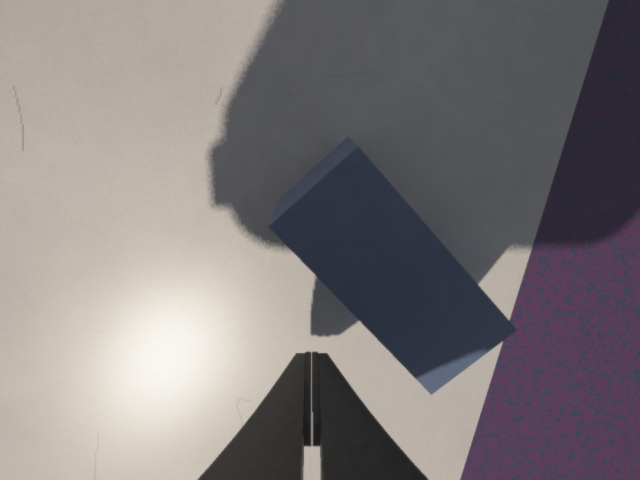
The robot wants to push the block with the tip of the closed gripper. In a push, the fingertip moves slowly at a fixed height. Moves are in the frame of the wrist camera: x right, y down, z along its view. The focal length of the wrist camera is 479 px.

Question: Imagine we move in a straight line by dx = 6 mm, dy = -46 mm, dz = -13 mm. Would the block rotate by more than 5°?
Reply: Yes.

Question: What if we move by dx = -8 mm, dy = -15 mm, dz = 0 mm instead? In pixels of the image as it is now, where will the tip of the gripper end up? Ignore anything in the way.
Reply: [284, 309]

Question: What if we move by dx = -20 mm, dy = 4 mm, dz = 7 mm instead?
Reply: [247, 369]

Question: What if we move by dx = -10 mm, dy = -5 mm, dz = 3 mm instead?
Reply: [279, 342]
